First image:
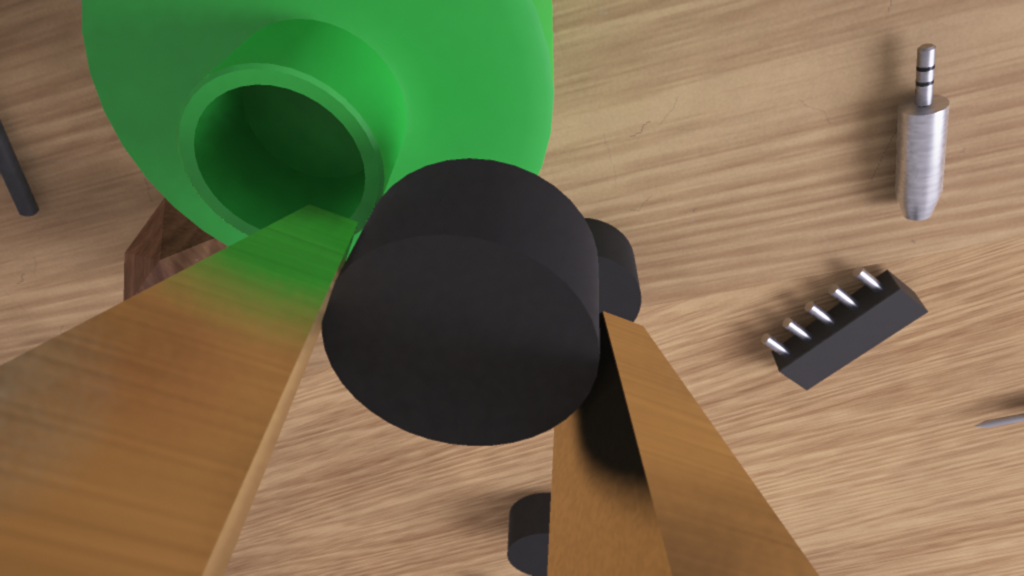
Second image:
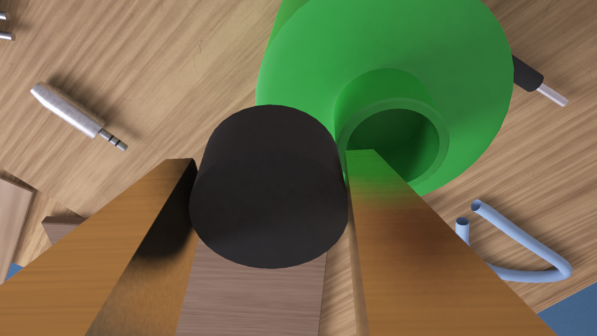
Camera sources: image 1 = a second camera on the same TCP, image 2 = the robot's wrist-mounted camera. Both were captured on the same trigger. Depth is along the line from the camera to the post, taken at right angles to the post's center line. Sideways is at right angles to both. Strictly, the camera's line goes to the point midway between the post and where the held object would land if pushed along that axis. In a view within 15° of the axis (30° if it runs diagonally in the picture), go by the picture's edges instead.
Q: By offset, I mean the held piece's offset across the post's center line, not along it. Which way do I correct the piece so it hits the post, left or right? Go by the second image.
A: right
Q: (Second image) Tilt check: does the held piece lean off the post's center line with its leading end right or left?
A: Left
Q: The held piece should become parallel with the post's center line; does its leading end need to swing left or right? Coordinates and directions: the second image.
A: Right
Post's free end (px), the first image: (280, 167)
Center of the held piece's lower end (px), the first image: (480, 265)
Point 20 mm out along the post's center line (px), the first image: (221, 254)
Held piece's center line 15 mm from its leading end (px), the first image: (462, 337)
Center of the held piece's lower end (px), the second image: (272, 164)
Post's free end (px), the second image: (392, 150)
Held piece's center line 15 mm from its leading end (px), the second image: (270, 206)
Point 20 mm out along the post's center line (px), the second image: (408, 204)
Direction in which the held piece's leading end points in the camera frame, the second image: [-0.03, -0.58, 0.82]
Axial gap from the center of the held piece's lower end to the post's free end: 4.7 mm
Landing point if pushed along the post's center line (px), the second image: (274, 153)
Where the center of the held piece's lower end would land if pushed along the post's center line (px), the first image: (482, 245)
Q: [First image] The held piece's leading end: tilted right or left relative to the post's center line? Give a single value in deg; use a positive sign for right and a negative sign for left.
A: 3.6
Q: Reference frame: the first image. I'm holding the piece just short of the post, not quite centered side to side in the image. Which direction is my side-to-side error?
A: Rightward.
